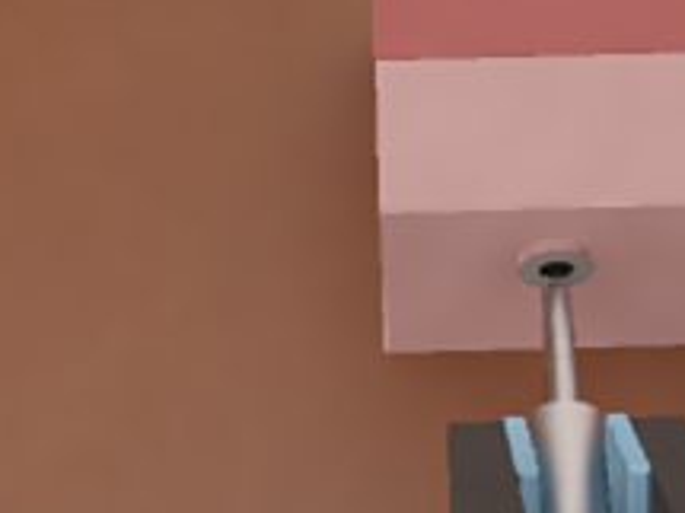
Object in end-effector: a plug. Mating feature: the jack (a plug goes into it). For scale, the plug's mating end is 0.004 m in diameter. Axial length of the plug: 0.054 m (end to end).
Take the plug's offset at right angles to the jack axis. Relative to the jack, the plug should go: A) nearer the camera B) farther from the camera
A
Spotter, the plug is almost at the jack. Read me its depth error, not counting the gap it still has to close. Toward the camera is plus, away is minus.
-2.1 mm
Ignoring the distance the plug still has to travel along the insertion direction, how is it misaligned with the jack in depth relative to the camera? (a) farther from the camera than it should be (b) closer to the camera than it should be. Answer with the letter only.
a
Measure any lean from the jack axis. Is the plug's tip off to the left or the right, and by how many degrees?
The right, 2°
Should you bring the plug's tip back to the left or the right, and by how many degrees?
The left, 2°
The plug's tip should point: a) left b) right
a
